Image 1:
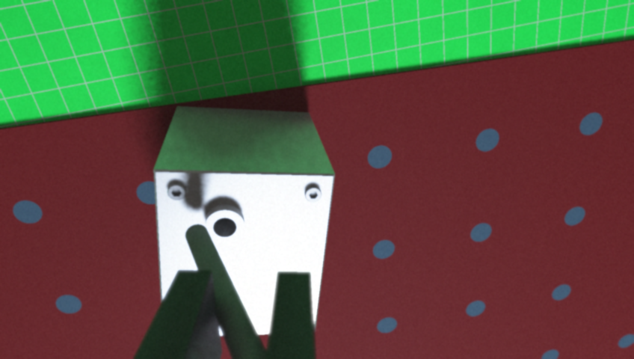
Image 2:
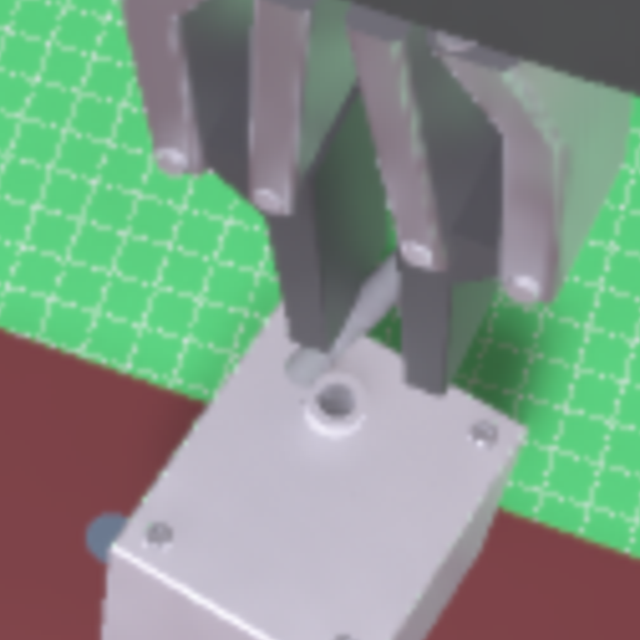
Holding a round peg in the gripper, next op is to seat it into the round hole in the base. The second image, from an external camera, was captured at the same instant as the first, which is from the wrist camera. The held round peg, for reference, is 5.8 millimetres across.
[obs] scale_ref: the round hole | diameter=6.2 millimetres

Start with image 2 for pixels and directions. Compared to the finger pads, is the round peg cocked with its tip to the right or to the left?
Left
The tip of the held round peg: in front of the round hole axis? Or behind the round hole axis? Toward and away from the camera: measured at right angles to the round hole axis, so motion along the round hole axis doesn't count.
Behind
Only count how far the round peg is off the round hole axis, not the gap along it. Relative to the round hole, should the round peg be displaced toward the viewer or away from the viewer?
Toward the viewer
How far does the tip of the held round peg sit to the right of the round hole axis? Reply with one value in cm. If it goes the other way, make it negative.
-0.7
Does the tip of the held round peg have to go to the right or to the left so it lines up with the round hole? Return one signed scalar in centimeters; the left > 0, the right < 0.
-0.7
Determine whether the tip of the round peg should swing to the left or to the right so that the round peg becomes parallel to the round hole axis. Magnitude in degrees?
16° right
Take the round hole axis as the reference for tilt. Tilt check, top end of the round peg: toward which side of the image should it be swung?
Left
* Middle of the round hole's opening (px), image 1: [224, 227]
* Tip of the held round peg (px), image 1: [196, 234]
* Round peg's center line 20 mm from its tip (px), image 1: [214, 275]
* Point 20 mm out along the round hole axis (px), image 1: [222, 275]
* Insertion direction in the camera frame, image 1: [-0.15, -0.44, 0.89]
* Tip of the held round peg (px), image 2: [301, 370]
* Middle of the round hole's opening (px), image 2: [336, 399]
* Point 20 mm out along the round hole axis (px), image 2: [350, 343]
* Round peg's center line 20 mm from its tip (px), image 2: [348, 323]
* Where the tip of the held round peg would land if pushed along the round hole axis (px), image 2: [299, 378]
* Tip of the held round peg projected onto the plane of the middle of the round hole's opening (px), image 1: [197, 227]
